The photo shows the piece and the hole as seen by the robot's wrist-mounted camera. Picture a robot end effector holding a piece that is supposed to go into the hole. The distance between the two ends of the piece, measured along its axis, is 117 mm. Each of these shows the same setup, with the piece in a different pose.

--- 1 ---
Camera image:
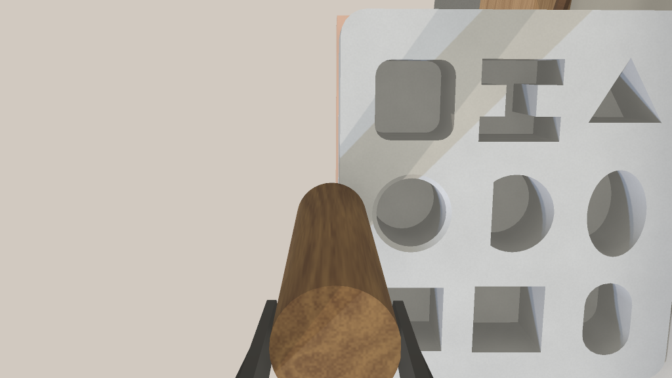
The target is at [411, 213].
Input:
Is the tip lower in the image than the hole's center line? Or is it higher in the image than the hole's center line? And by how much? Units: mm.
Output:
Lower, 1.1 mm
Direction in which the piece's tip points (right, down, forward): [-0.01, -0.19, 0.98]

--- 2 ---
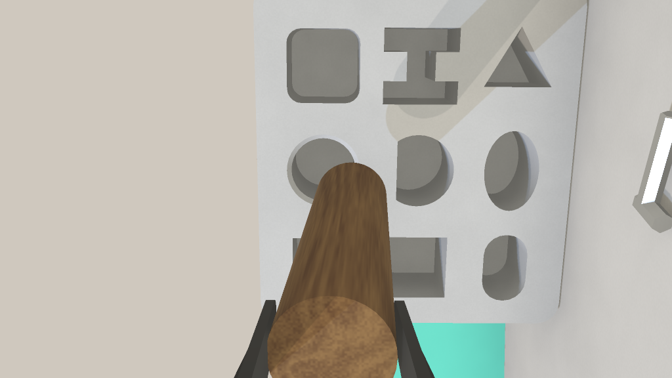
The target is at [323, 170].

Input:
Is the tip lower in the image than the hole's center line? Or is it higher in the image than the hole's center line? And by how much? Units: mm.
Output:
Lower, 4.5 mm
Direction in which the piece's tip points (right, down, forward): [0.06, -0.27, 0.96]

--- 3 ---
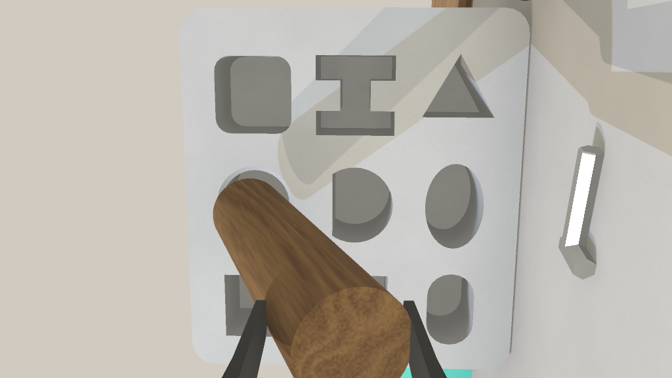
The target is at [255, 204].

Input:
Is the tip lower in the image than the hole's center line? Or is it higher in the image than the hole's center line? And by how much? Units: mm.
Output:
0.0 mm
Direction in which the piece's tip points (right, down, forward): [-0.32, -0.20, 0.93]

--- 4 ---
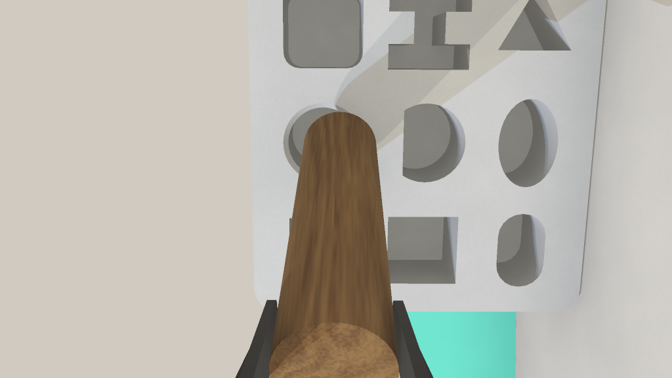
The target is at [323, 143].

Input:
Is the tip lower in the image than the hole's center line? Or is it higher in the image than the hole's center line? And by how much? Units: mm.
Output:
Higher, 0.3 mm
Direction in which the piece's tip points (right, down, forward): [0.02, -0.47, 0.89]

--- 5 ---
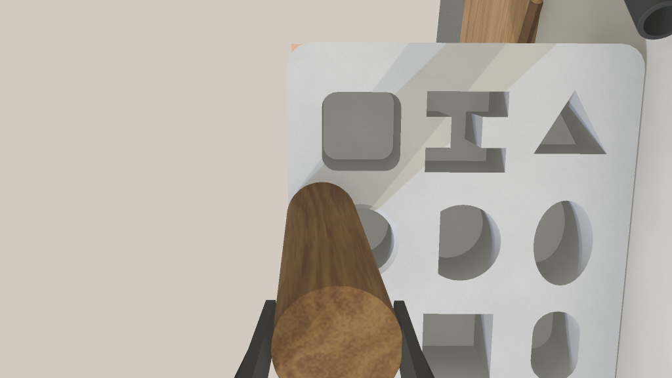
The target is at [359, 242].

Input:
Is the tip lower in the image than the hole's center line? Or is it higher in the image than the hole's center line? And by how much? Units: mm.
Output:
Higher, 11.1 mm
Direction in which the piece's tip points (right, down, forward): [-0.05, -0.19, 0.98]

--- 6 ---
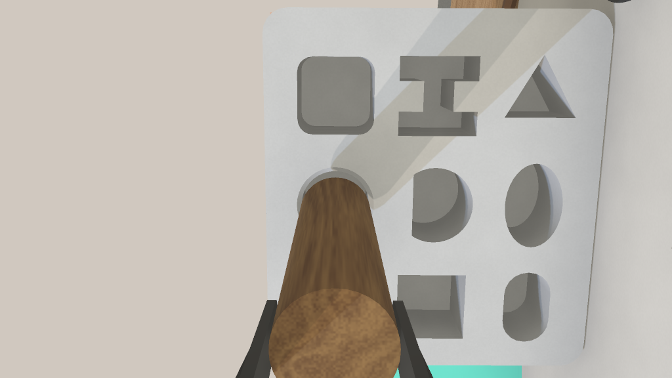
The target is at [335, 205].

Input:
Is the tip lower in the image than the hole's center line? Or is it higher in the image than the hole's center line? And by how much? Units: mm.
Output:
0.0 mm
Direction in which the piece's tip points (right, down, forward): [0.00, -0.21, 0.98]

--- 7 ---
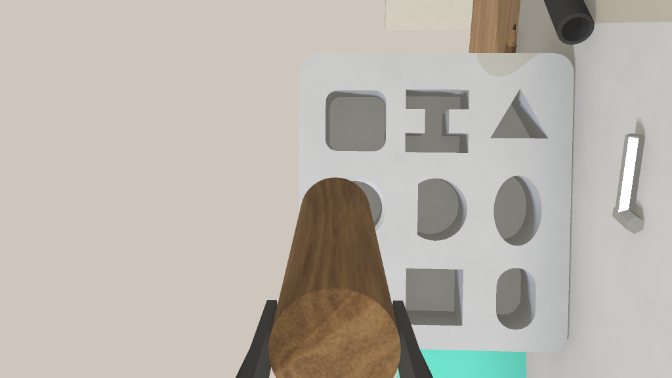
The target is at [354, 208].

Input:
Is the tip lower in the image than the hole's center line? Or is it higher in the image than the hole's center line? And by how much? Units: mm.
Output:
Higher, 3.6 mm
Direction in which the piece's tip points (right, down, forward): [0.00, -0.21, 0.98]

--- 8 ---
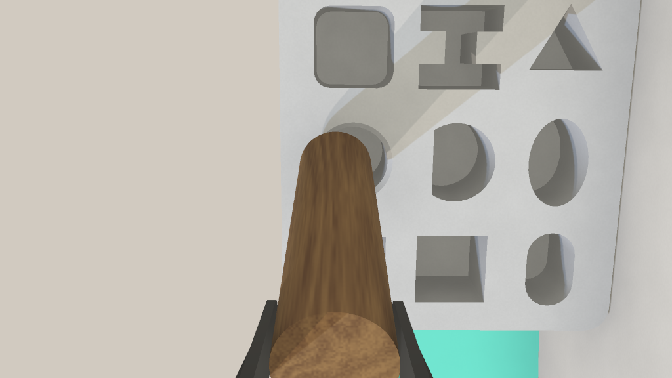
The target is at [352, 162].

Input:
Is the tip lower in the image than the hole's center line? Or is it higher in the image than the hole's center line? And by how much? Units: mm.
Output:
0.0 mm
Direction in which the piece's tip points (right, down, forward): [0.00, -0.39, 0.92]
